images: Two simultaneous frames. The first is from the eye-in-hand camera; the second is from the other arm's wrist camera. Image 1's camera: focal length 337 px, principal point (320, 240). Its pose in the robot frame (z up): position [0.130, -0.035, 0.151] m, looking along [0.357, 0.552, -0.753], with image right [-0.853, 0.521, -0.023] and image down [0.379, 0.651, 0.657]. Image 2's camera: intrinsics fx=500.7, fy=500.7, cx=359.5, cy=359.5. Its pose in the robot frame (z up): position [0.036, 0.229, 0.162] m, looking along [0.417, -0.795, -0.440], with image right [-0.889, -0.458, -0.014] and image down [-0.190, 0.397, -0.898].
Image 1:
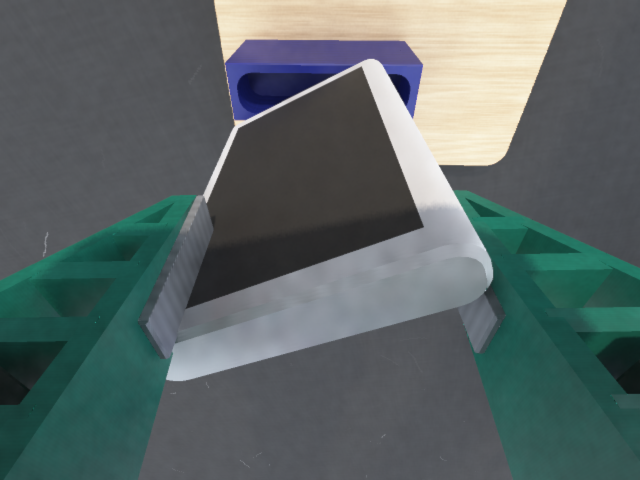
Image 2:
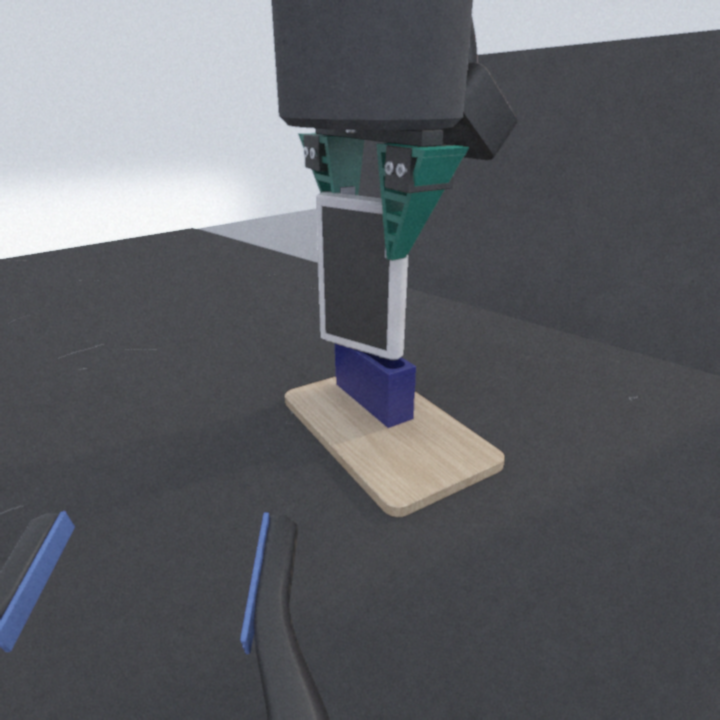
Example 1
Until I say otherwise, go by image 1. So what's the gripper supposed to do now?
Twist the held battery pack 25.5° clockwise, as seen from its tail end. Shift the held battery pack 5 mm right and 5 mm closer to the camera. Then push it straight in.

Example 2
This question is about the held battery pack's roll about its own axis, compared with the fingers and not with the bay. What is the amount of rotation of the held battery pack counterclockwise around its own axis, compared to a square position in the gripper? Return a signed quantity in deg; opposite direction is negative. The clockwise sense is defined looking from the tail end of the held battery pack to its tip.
24.6
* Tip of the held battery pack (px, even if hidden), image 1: (305, 110)
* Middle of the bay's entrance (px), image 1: (323, 94)
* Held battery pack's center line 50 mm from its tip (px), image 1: (300, 197)
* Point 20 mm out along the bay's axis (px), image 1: (322, 119)
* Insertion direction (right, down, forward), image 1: [0.02, -0.66, 0.75]
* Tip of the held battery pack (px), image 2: (360, 346)
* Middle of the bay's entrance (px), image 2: (372, 349)
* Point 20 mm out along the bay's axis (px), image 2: (372, 317)
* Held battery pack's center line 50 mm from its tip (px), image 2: (360, 261)
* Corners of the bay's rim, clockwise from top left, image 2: (339, 336), (357, 332), (409, 365), (390, 370)
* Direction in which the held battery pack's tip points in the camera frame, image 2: [0.00, 0.88, 0.47]
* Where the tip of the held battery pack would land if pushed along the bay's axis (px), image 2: (360, 348)
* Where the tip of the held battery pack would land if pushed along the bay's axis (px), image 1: (305, 108)
